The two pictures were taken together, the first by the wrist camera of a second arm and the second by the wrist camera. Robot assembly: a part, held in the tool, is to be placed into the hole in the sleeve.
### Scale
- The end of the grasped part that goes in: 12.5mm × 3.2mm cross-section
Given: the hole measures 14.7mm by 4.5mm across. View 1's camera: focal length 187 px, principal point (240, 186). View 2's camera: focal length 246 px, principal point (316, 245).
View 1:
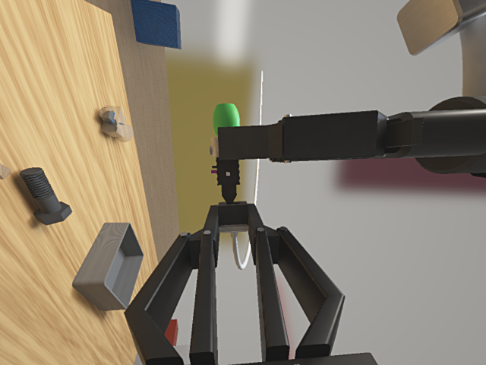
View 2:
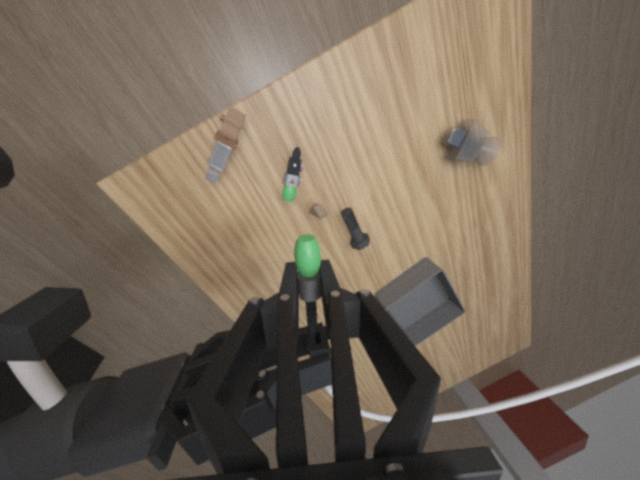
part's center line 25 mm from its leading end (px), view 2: (311, 306)
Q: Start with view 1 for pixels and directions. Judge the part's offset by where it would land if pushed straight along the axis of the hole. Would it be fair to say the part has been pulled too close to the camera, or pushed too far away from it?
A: pulled
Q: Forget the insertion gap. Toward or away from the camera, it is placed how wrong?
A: Too much toward the camera
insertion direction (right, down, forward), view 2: [0.05, 0.92, 0.38]
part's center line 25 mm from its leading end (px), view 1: (228, 173)
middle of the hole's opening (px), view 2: (317, 337)
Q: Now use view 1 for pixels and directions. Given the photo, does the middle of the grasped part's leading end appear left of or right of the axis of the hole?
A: left
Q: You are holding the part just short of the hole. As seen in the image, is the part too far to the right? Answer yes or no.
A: No
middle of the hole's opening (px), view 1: (232, 203)
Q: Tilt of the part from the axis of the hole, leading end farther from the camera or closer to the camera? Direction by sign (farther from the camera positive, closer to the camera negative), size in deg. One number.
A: 0
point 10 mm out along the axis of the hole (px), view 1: (232, 191)
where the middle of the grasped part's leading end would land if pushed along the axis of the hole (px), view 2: (313, 335)
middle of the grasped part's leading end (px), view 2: (313, 334)
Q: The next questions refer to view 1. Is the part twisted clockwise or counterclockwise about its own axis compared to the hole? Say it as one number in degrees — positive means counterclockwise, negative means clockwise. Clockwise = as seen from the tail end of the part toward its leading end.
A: -3
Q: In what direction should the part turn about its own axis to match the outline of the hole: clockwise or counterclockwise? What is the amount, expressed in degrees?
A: 3 degrees counterclockwise
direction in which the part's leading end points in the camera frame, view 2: [0.05, 0.92, 0.38]
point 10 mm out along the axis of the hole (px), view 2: (317, 326)
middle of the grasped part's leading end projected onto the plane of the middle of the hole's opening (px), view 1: (229, 204)
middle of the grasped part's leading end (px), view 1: (229, 202)
